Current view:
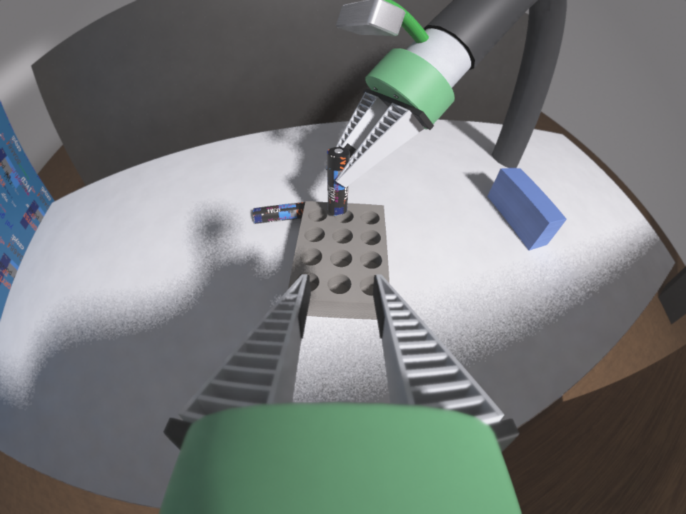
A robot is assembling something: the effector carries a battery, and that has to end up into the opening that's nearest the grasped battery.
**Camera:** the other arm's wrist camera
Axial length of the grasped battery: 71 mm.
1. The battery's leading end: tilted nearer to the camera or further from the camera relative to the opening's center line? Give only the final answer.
Nearer
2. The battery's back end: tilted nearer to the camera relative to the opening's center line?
No
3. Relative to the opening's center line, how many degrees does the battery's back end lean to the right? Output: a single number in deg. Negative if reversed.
0
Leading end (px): (337, 209)
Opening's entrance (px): (343, 216)
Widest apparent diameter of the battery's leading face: 20 px
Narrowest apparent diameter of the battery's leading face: 13 px
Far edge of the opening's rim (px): (344, 209)
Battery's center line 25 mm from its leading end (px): (337, 190)
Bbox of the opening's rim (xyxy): [334, 209, 353, 223]
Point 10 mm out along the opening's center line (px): (344, 209)
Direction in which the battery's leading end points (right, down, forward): [-0.02, 0.63, 0.78]
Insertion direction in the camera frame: [-0.02, 0.60, 0.80]
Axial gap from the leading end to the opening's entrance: 10 mm
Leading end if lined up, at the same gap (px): (344, 209)
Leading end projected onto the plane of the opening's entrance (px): (337, 215)
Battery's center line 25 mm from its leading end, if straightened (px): (337, 191)
